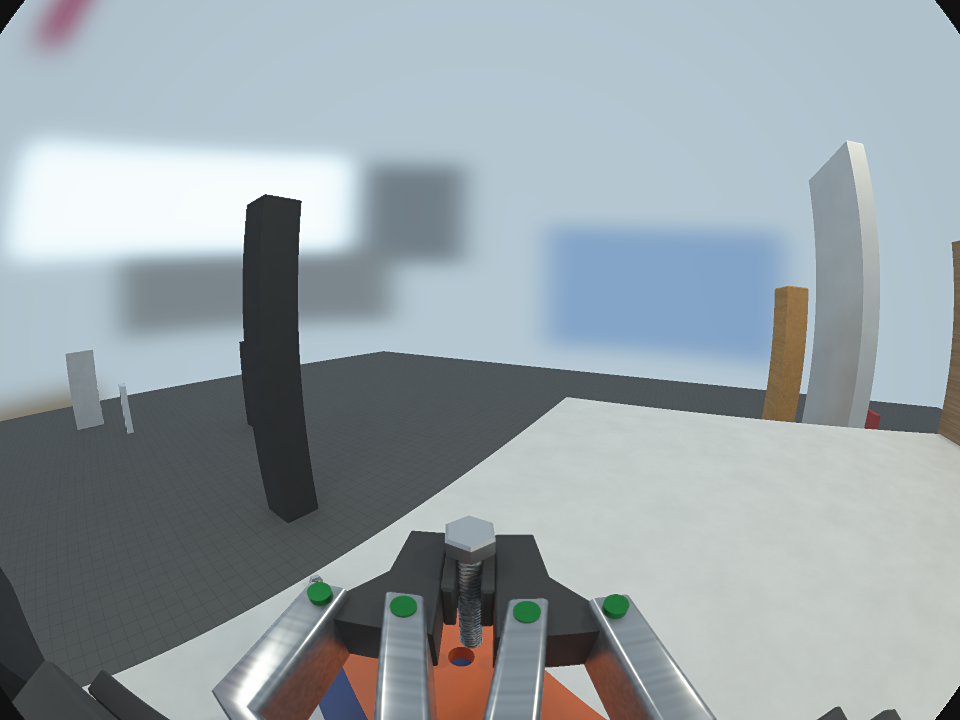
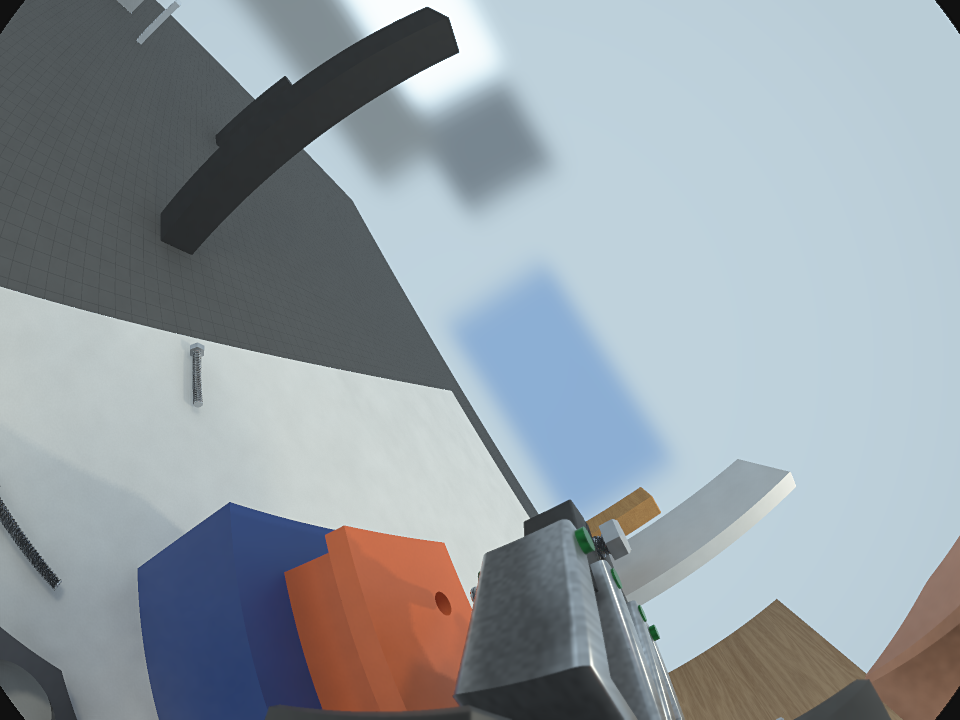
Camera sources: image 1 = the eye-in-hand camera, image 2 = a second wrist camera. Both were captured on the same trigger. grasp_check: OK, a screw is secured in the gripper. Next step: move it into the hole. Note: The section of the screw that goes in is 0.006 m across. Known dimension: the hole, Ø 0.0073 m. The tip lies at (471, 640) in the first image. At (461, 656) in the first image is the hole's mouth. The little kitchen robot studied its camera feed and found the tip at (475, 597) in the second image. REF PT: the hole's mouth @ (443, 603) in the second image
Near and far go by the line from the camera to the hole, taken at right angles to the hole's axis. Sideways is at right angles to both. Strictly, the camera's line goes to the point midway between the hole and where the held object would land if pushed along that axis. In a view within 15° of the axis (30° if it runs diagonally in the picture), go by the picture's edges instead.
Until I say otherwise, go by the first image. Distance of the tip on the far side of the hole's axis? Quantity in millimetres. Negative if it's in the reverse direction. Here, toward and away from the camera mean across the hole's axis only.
-0.2
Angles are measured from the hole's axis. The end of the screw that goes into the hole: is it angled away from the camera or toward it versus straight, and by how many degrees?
Away from the camera, 6°
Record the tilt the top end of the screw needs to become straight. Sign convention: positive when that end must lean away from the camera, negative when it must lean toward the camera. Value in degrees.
6°
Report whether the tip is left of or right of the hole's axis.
right
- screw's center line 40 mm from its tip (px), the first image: (469, 535)
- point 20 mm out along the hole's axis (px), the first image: (460, 613)
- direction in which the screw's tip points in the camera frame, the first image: [-0.01, 0.97, 0.25]
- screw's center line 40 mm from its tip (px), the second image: (618, 537)
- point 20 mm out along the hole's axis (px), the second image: (508, 575)
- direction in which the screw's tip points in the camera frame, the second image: [-0.84, 0.51, 0.18]
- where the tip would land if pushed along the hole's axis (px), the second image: (449, 607)
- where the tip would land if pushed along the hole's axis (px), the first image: (471, 657)
